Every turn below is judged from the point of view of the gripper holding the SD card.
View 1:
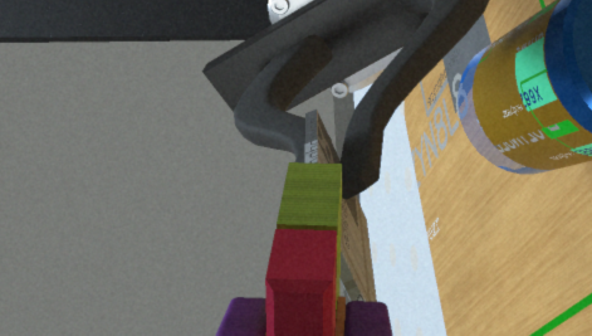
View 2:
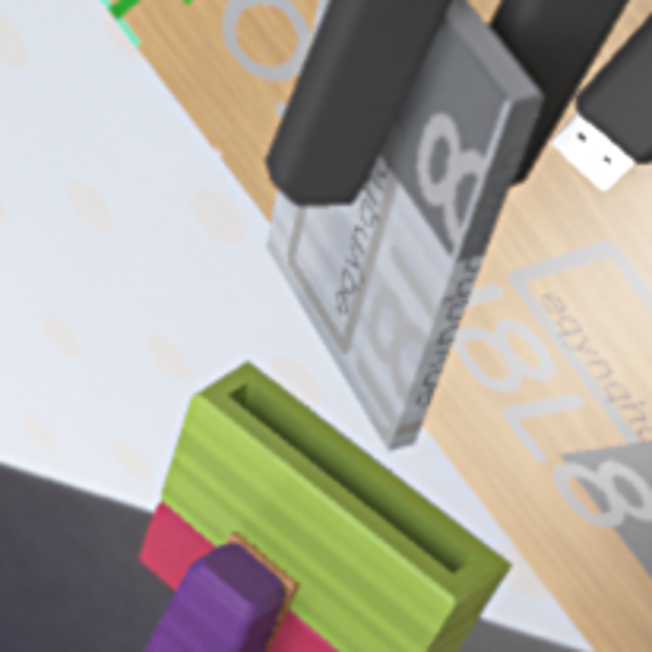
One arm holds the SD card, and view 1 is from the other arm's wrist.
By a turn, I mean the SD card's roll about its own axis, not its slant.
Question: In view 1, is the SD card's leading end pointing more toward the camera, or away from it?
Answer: toward
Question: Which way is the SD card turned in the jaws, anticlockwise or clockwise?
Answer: anticlockwise
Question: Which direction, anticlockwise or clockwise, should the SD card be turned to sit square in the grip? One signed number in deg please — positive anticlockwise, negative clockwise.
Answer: -11
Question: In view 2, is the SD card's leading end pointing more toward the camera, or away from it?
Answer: away
